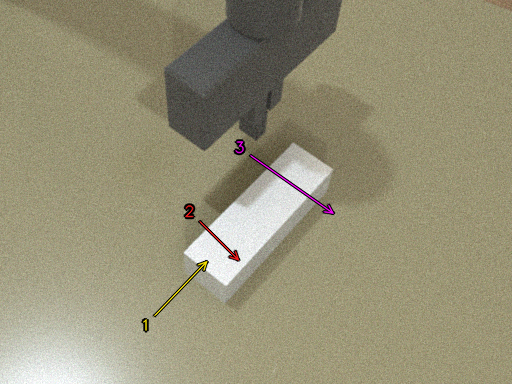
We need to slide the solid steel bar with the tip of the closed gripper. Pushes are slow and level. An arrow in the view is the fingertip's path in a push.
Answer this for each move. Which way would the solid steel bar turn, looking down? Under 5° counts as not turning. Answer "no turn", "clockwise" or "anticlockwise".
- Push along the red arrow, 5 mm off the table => anticlockwise
